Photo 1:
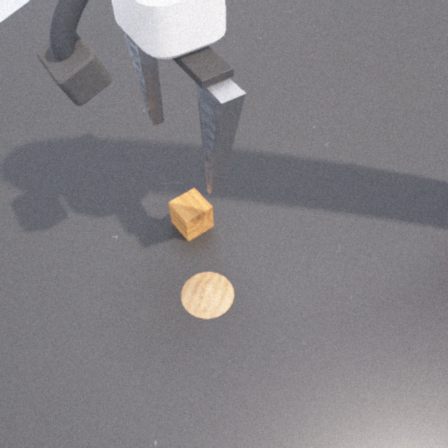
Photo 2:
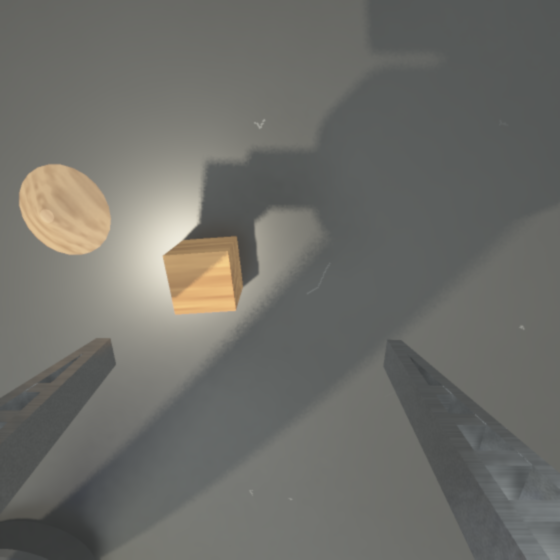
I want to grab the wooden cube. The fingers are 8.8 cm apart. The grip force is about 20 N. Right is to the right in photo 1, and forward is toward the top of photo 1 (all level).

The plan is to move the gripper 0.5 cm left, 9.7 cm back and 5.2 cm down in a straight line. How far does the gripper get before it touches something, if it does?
All the way
